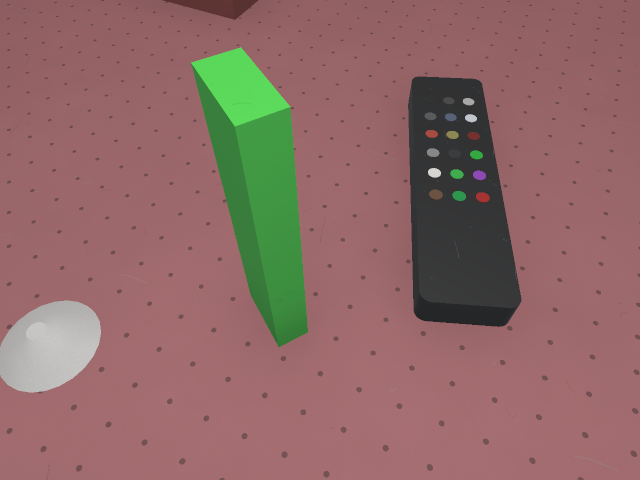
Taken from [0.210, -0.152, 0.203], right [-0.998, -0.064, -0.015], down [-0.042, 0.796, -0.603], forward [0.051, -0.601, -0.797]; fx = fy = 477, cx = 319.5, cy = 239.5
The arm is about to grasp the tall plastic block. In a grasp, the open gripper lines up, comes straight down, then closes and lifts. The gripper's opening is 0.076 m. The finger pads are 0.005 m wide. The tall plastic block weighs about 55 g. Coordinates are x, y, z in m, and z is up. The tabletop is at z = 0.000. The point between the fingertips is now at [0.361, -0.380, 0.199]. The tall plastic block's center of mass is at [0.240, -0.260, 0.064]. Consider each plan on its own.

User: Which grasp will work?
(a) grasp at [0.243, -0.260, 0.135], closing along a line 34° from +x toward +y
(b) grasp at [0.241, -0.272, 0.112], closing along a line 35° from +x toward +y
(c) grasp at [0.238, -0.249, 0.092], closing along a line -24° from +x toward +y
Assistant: (b)
